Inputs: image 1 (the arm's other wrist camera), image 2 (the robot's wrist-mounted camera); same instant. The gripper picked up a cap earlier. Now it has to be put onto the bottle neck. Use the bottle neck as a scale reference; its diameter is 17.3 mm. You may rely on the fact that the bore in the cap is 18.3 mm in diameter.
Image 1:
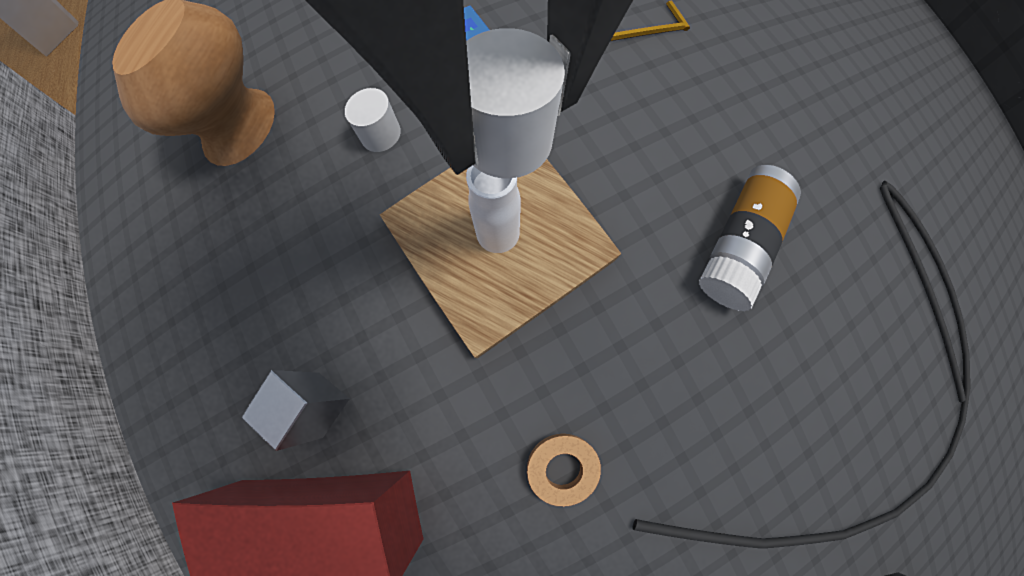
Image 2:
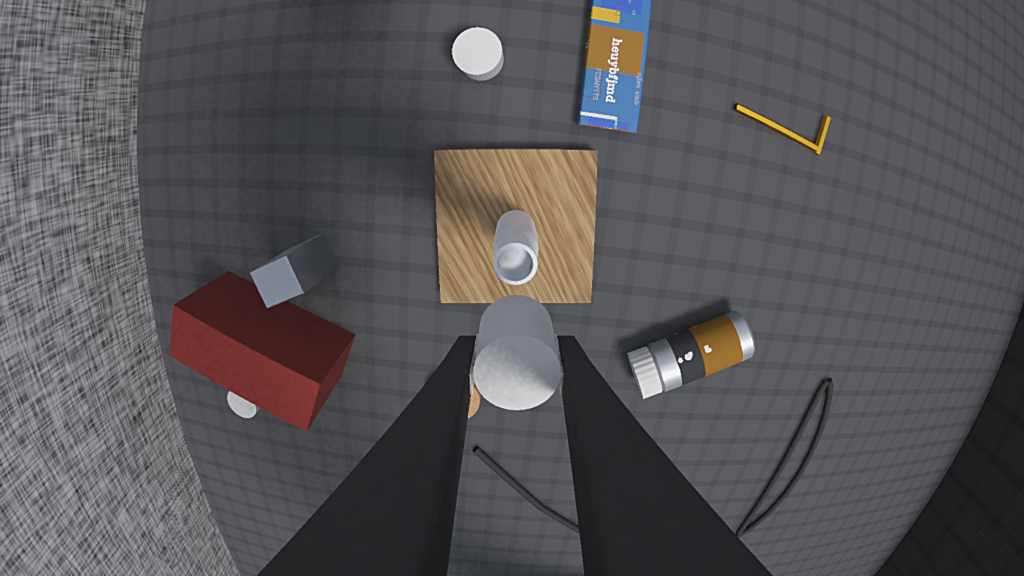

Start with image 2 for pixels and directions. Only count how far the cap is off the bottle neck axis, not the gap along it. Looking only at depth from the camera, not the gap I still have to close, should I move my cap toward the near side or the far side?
Toward the near side.
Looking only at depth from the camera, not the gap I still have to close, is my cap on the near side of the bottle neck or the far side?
It's on the far side.
